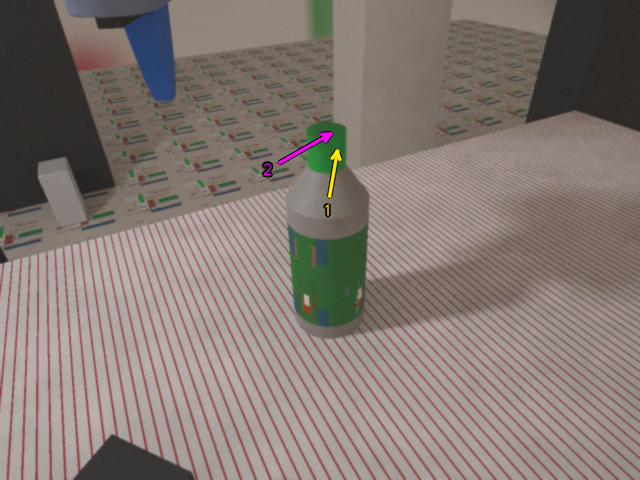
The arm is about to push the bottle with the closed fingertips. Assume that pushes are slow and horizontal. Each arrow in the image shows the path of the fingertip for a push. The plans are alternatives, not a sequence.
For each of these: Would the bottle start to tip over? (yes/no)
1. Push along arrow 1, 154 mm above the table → yes
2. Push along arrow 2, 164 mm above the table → yes
